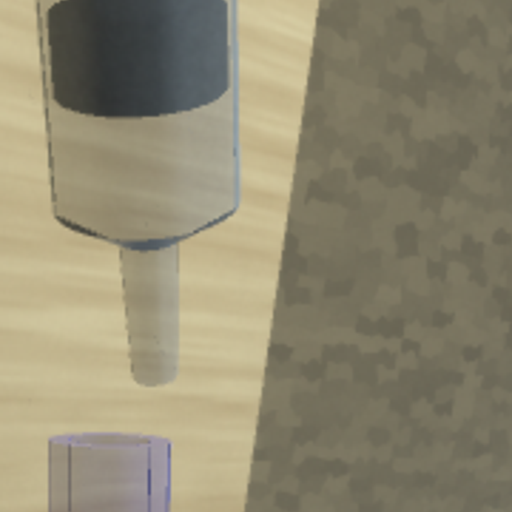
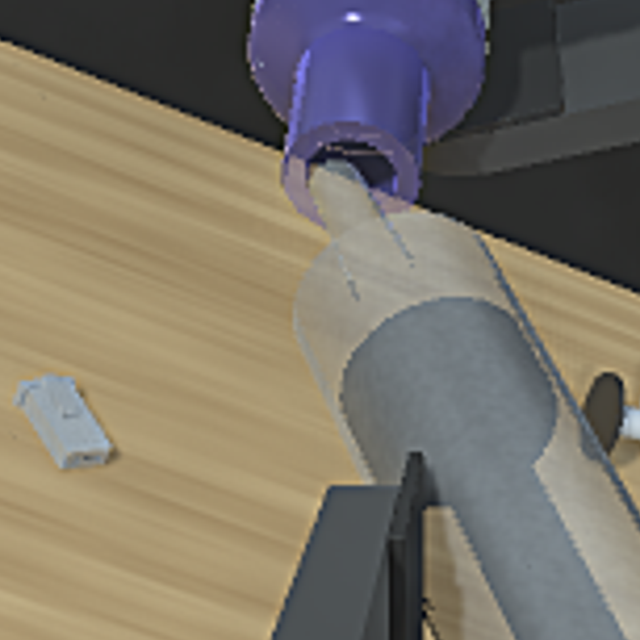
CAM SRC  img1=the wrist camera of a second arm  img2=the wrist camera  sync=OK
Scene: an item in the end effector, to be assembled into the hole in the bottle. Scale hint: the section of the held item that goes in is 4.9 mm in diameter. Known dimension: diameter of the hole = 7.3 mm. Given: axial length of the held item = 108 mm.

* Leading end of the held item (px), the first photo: (154,376)
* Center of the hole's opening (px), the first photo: (109,440)
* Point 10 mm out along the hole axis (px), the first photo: (111,323)
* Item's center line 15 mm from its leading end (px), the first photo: (146,207)
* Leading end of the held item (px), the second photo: (334,182)
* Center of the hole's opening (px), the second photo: (350,178)
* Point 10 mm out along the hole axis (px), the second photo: (340,256)
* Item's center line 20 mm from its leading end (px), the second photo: (415,338)
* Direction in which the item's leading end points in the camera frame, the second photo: [-0.35, -0.64, 0.68]
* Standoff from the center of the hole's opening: 5.6 mm
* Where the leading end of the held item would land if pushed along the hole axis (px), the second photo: (340,139)
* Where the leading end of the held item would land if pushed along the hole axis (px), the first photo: (153,441)
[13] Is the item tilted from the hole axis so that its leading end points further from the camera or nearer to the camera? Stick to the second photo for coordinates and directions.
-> Further
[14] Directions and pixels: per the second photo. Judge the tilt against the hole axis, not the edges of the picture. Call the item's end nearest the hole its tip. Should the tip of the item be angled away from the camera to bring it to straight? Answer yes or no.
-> no
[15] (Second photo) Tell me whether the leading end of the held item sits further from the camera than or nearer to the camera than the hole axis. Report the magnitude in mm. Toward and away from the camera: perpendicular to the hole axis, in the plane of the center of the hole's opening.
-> Nearer, 3.6 mm
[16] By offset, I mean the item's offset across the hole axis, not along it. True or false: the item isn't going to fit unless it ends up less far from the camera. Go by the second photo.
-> False
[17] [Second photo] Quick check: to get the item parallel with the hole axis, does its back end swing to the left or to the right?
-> Left
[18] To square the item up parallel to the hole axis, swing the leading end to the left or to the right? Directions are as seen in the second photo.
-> Right
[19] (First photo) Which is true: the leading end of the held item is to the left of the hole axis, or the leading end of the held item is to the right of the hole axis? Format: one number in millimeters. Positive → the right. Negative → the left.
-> 3.8
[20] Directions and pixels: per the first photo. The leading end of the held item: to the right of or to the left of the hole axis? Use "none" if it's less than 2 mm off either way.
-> Right
